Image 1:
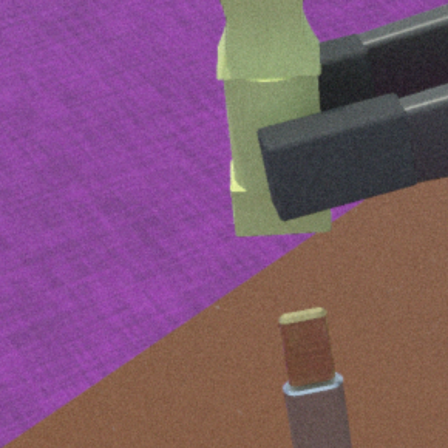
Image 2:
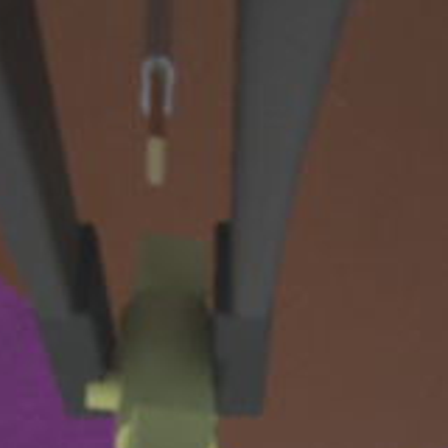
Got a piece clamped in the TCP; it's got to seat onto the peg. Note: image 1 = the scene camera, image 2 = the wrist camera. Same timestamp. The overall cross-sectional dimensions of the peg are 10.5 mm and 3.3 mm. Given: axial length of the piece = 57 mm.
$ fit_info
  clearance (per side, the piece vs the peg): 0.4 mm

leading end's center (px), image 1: [283, 218]
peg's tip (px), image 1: [302, 312]
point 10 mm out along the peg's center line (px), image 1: [296, 275]
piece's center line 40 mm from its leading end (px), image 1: [267, 42]
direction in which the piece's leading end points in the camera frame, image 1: [-0.01, 0.78, 0.63]
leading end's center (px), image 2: [165, 277]
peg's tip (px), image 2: [156, 164]
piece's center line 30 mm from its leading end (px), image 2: [165, 413]
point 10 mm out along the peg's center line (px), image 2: [155, 205]
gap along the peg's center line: 25.9 mm
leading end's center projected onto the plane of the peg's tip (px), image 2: [167, 169]
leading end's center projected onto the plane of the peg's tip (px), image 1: [299, 319]
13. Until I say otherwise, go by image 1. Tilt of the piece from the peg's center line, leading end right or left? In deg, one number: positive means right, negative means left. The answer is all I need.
-3
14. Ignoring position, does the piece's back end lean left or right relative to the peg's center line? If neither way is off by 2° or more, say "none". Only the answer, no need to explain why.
right
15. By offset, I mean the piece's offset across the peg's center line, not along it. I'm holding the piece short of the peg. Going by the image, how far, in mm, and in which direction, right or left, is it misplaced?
0.7 mm, left
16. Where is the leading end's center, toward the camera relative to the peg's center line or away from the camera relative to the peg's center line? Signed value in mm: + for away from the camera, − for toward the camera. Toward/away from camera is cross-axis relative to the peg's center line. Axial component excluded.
-2.2
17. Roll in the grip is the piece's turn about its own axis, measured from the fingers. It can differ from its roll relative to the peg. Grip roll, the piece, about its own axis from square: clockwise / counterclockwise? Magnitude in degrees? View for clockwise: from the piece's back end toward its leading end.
clockwise, 14°
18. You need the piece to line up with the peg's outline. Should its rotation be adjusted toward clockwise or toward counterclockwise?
It should be adjusted toward counterclockwise.
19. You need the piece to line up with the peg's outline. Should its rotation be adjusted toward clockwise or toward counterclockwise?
It should be adjusted toward counterclockwise.
